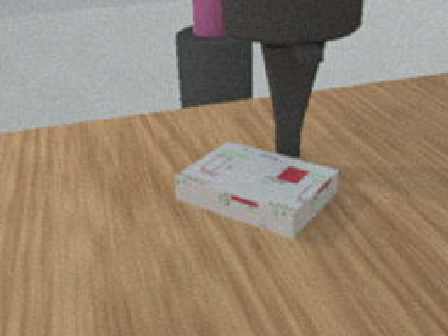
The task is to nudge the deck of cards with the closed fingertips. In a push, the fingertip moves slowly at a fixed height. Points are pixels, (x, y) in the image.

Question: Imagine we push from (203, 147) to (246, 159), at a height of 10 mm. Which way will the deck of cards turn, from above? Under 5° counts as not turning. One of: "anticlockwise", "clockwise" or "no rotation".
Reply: clockwise

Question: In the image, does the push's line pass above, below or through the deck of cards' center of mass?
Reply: Above it

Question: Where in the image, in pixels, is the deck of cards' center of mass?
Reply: (256, 184)
